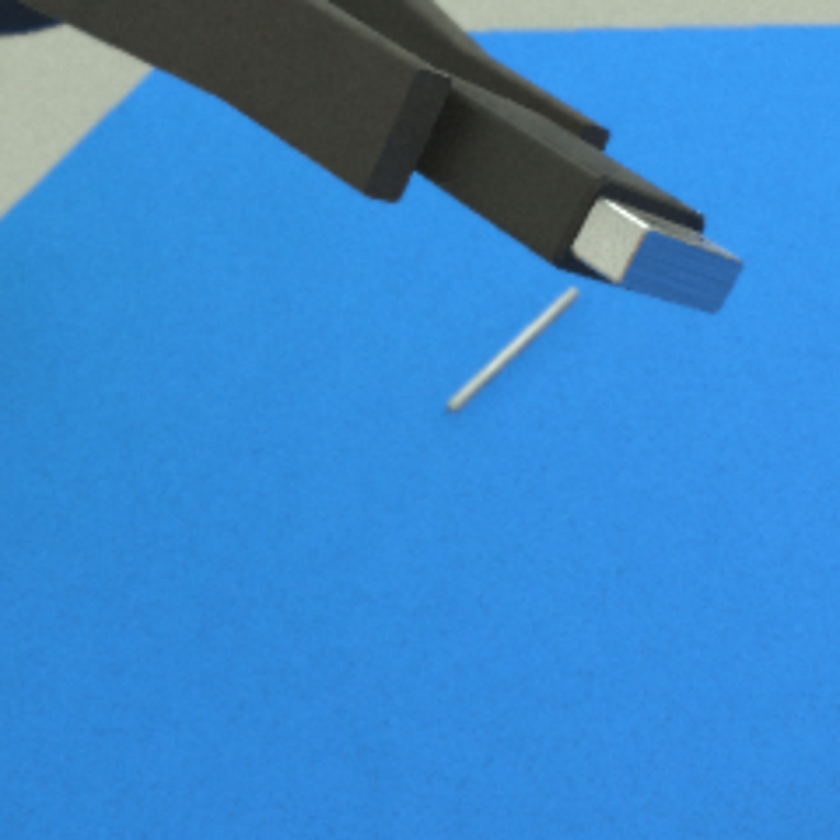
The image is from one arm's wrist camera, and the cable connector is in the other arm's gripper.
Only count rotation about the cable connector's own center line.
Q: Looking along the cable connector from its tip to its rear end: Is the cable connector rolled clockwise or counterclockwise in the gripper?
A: Clockwise
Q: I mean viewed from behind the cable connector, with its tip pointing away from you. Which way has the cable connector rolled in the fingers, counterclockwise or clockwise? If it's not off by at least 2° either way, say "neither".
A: Counterclockwise
